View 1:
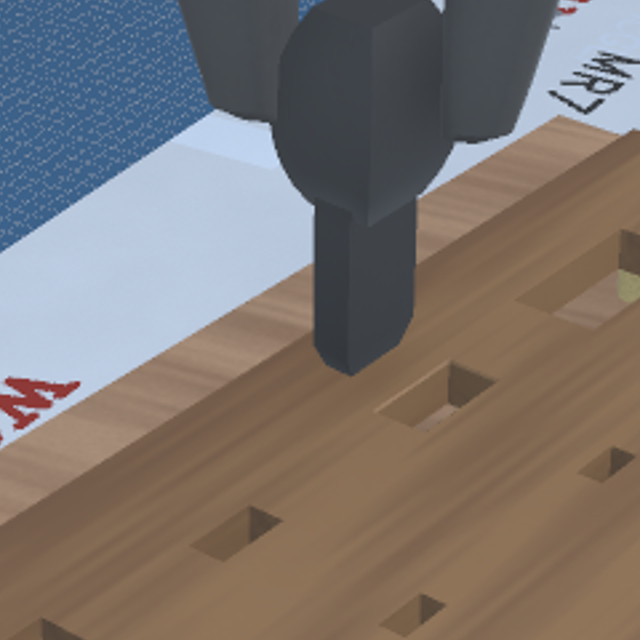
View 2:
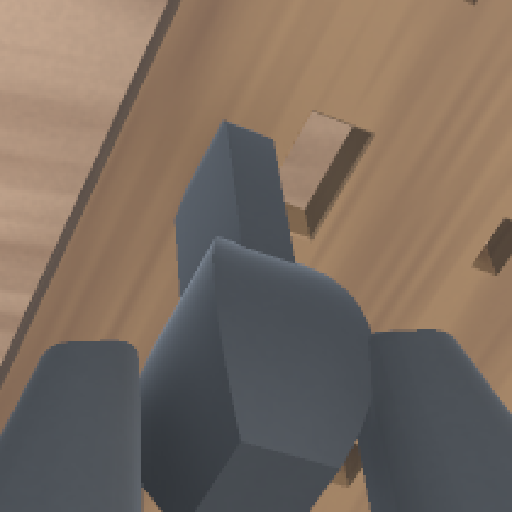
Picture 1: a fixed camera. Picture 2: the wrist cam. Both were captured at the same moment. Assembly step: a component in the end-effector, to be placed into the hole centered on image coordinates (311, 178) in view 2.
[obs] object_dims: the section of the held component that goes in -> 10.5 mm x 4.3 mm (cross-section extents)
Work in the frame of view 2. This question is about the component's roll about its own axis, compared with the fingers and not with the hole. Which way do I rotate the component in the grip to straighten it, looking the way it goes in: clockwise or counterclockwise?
counterclockwise

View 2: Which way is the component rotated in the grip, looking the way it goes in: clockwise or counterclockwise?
clockwise

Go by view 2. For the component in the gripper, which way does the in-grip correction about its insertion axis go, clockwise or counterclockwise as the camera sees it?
counterclockwise

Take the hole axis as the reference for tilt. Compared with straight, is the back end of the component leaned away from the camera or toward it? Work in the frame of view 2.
Away from the camera

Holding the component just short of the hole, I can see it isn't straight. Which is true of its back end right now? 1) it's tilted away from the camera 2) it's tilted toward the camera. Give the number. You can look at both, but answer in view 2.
1

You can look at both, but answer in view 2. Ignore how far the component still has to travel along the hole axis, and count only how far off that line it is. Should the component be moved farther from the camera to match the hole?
Yes

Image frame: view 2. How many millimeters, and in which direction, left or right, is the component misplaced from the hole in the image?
7.5 mm, left

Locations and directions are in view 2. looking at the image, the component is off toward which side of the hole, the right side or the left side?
the left side

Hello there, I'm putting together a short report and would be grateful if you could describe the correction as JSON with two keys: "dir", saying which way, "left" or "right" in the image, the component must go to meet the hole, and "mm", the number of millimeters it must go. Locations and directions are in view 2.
{"dir": "right", "mm": 7.5}
